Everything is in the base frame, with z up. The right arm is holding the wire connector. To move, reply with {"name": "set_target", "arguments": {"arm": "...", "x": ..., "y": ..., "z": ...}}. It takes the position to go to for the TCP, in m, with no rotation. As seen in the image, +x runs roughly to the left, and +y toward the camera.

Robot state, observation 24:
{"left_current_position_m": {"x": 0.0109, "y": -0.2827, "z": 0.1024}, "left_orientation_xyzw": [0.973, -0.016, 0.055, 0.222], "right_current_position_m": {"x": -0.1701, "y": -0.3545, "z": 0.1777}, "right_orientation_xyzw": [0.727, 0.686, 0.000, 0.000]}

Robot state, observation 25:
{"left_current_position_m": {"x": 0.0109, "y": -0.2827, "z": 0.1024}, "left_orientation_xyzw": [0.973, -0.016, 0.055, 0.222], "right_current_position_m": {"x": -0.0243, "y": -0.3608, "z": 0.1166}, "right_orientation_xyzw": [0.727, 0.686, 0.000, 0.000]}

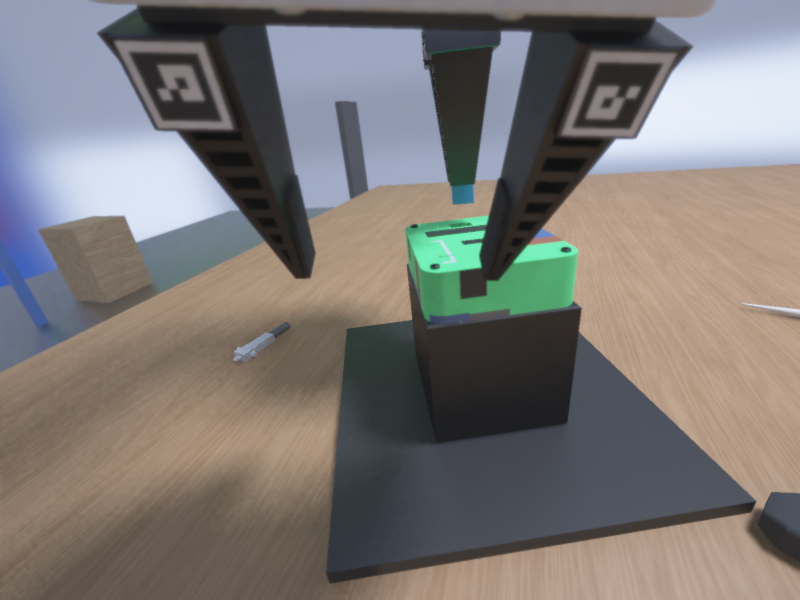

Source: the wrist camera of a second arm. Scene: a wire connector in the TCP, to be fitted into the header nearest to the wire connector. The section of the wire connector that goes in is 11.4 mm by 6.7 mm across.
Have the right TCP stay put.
{"name": "set_target", "arguments": {"arm": "right", "x": -0.0243, "y": -0.3608, "z": 0.1166}}
